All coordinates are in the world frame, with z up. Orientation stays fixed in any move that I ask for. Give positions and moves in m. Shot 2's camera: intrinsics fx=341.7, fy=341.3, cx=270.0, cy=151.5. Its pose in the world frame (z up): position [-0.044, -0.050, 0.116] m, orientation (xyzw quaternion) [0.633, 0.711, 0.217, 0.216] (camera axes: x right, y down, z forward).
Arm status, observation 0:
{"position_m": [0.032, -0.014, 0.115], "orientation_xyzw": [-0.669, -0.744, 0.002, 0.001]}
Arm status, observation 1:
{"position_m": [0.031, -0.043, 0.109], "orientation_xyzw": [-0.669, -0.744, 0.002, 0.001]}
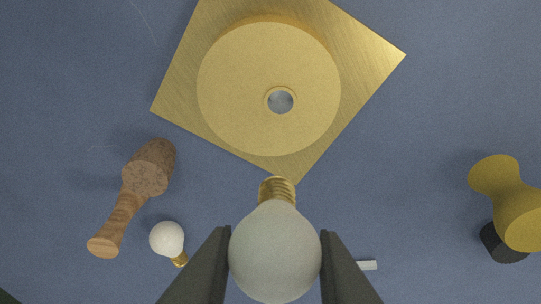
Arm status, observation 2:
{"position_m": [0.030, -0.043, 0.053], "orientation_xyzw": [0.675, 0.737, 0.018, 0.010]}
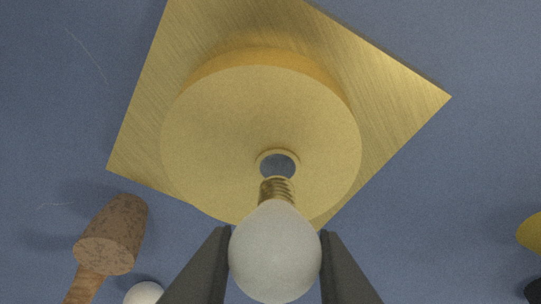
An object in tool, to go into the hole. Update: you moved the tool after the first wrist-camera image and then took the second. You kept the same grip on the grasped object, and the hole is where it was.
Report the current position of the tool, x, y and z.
[0.030, -0.043, 0.053]

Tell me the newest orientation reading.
[0.675, 0.737, 0.018, 0.010]

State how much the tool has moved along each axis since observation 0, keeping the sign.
[-0.002, -0.029, -0.062]
